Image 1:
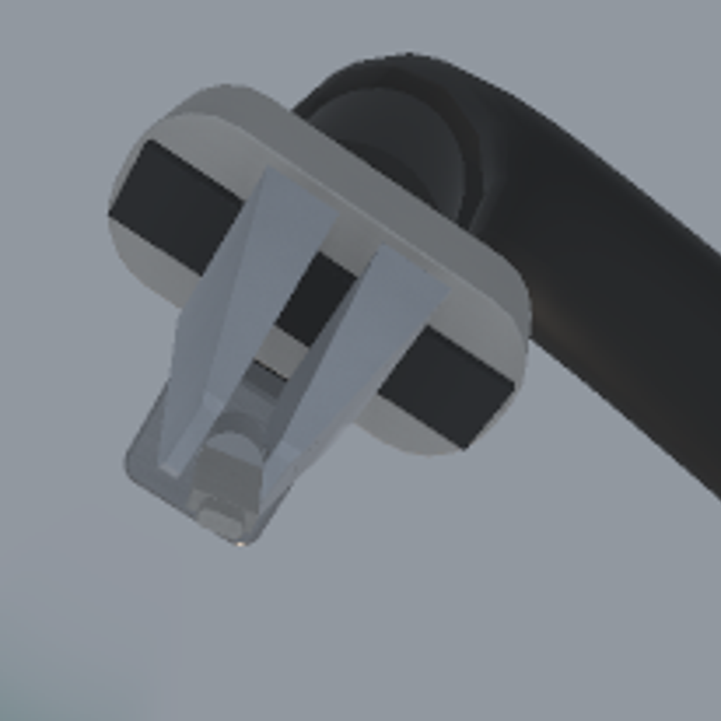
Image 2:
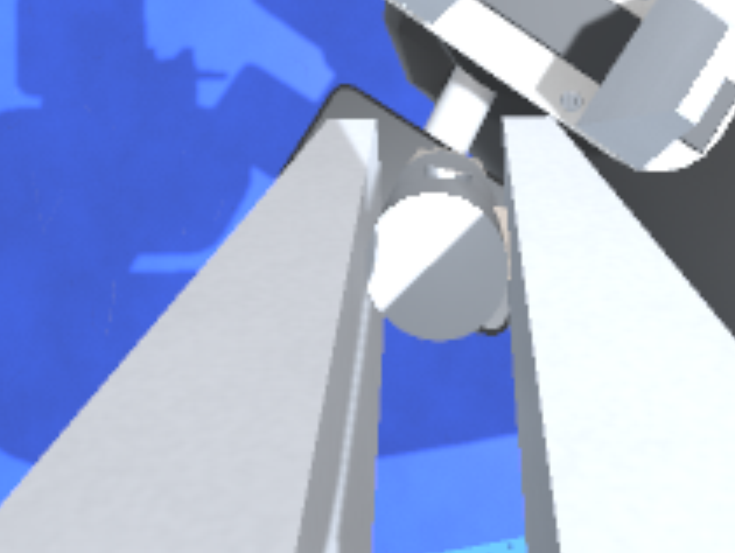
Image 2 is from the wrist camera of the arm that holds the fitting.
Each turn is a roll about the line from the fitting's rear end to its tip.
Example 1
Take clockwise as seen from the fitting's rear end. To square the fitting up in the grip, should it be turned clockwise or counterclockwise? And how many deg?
counterclockwise, 10°
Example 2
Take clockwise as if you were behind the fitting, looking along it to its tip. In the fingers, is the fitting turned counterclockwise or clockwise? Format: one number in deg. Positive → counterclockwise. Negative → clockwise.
-10
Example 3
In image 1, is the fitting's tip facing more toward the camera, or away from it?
toward
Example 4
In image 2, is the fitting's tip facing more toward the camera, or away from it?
away
